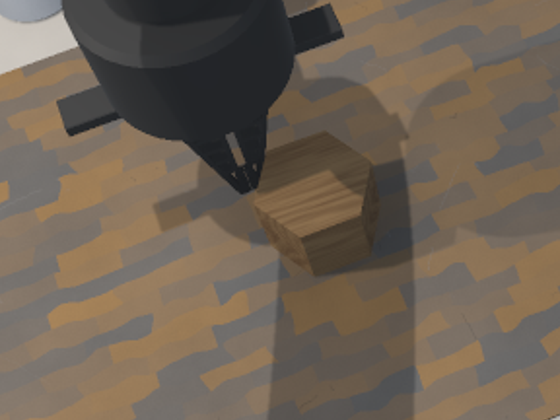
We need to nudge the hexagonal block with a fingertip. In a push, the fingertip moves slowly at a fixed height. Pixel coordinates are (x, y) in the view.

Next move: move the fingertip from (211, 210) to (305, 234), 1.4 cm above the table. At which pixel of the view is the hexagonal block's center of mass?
(319, 204)

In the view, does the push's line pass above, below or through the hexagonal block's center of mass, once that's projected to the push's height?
Below it

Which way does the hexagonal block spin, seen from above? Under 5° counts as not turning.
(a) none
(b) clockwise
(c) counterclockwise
c
